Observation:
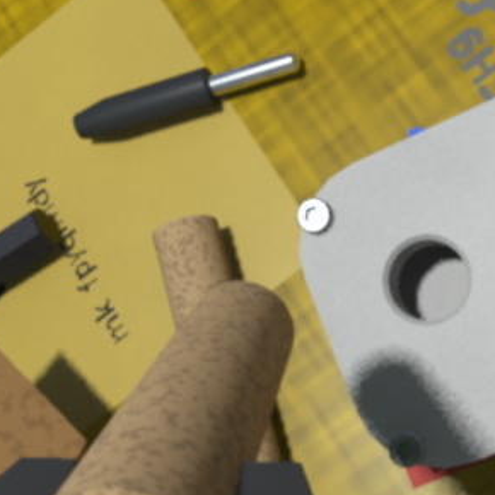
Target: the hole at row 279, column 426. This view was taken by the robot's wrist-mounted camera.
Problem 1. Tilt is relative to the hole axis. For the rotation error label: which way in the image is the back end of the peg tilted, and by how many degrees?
Right, 12°
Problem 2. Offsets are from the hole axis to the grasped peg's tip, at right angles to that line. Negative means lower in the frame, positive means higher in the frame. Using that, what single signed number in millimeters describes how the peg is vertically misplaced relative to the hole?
-10 mm
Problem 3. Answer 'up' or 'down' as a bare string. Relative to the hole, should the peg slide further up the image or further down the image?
up
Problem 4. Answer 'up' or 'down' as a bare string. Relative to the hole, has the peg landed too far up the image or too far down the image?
down
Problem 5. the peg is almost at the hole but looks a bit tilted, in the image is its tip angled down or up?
its tip is angled up.
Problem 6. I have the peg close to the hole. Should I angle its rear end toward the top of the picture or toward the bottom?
Top
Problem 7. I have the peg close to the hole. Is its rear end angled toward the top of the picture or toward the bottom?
Bottom
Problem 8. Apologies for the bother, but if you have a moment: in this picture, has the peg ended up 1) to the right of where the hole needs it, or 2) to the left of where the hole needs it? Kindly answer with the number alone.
2
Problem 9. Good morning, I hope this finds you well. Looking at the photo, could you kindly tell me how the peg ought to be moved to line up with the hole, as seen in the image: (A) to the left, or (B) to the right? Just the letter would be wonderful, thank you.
B
